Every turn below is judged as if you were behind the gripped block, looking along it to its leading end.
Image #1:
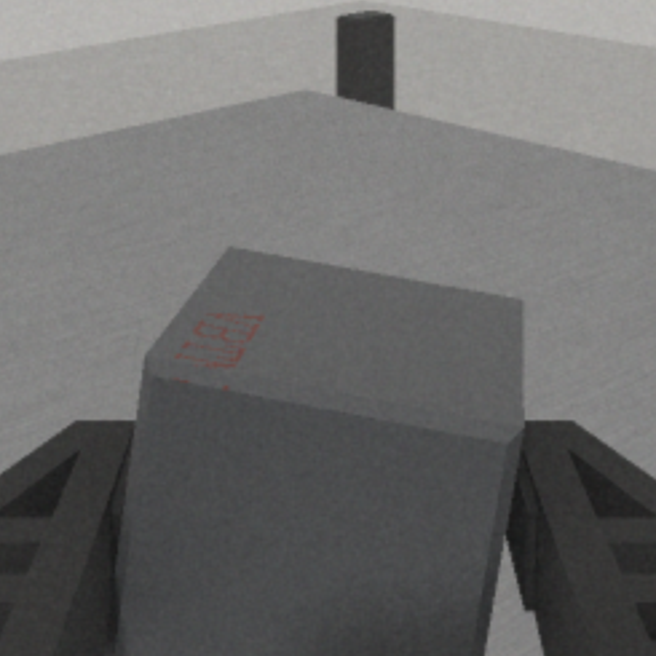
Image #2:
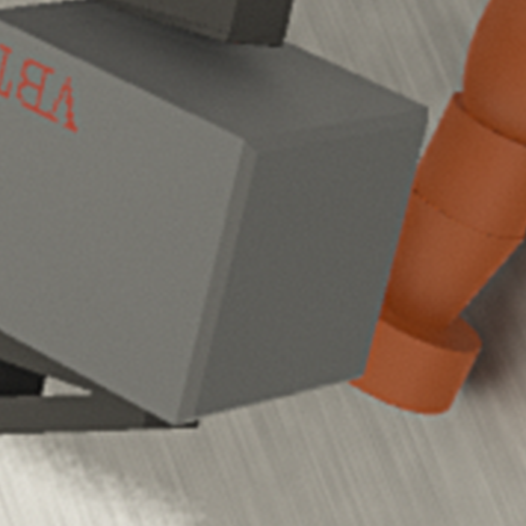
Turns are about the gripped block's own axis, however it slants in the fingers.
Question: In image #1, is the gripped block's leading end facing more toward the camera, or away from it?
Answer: away

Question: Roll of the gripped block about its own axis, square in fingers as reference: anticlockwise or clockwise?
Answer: clockwise

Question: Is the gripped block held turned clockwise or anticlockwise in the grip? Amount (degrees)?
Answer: 8.5 degrees clockwise

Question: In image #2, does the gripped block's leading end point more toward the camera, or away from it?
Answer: toward
